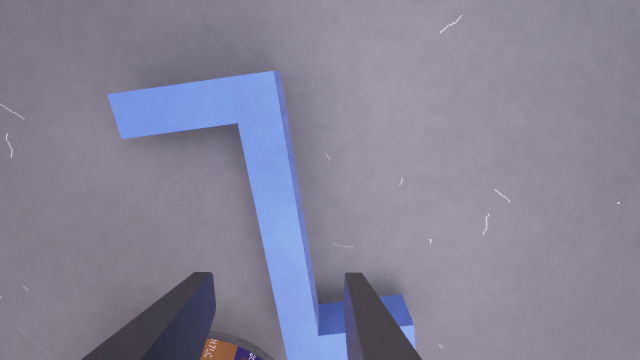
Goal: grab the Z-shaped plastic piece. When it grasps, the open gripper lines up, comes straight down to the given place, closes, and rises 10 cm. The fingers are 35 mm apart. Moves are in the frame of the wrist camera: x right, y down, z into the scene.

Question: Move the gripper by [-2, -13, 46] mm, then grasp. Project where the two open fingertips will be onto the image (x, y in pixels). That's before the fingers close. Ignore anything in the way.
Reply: [244, 221] and [330, 221]

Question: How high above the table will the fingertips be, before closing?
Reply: 3 mm

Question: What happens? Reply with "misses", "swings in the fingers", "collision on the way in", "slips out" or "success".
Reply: success

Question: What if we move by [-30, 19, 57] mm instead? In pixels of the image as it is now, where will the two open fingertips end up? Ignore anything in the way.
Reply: [187, 290] and [267, 290]

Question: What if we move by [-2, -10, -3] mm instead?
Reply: [201, 254] and [336, 254]

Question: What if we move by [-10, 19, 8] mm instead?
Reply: [189, 346] and [309, 346]

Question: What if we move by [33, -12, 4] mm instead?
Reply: [336, 244] and [460, 244]
